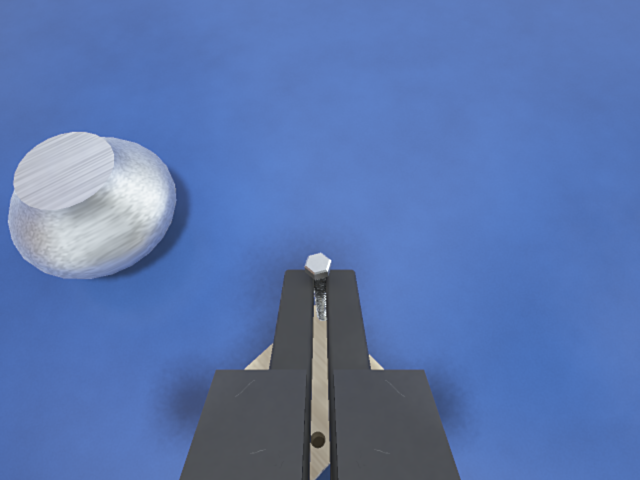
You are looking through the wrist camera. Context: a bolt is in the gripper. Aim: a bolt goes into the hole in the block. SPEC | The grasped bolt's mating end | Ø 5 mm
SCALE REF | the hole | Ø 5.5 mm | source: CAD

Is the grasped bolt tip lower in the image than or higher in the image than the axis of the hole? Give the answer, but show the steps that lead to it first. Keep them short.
Tip at (323, 315), hole at (317, 439)
Gap along the axis ≈ 7.0 mm
Pushed straight in, it lands at (323, 321)
Its miss has a component of 117.9 px up in the image
Scale that way ≈ 2.7 px/mm
Offset = 117.9 / 2.7 = 43.7 mm
Answer: Higher
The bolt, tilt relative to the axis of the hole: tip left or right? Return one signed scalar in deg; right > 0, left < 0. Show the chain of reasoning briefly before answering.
Tip at (323, 315)
30 mm back along its center line: (318, 273)
If it were straight, that would be at (322, 286)
The difference has a component of 3.4 px left
At about 3.0 px/mm, that's 3.4 / 3.0 = 1.1 mm
Its tail end leans asin(1.1 / 30) = 2° that way, so its tip points right
Answer: 2
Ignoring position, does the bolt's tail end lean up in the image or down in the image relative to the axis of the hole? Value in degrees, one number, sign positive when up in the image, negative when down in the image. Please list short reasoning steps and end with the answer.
Tip at (323, 315)
30 mm back along its center line: (318, 273)
If it were straight, that would be at (322, 286)
The difference has a component of 13.0 px up in the image
At about 2.77 px/mm, that's 13.0 / 2.77 = 4.7 mm
Its tail end leans asin(4.7 / 30) = 9° that way, so its tip points down in the image
Answer: 9
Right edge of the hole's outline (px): (325, 439)
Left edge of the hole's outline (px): (310, 439)
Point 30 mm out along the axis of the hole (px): (315, 432)
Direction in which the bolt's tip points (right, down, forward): [0.06, 0.61, 0.79]
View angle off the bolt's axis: 28°
